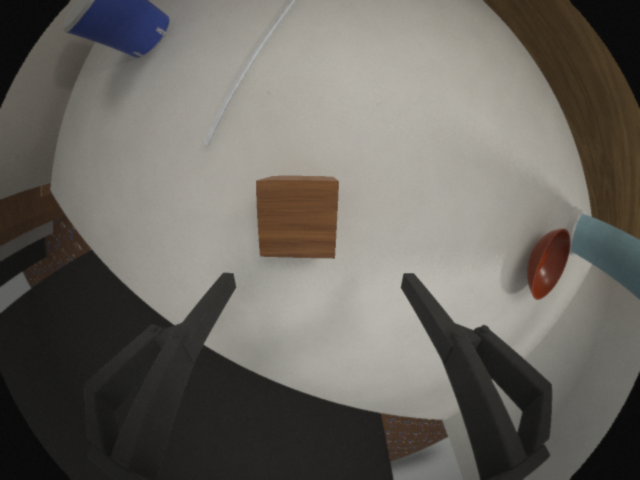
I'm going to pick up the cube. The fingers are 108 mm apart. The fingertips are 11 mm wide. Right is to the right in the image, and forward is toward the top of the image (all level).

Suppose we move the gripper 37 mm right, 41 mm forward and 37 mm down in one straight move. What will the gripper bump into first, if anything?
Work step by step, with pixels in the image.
Path of the gripper's tip: [318, 282] to [369, 205]
Height above the table: 80 mm to 43 mm
After 47 mm, a finger hits the cube at [277, 233].
Answer: The cube
